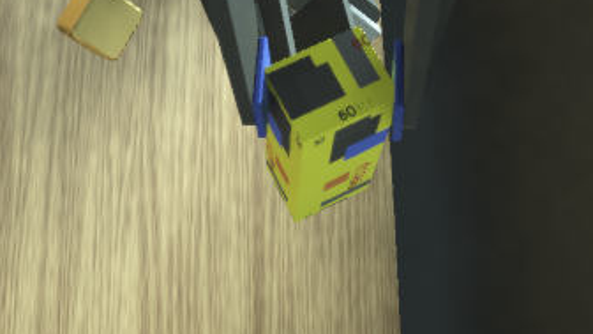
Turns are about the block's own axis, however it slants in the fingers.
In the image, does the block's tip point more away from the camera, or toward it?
away
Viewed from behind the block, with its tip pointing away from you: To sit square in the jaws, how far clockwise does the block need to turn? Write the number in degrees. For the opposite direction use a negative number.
+29
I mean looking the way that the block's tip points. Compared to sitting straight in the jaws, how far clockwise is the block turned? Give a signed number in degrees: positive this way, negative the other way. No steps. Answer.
-29
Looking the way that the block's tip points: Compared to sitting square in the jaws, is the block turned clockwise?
no
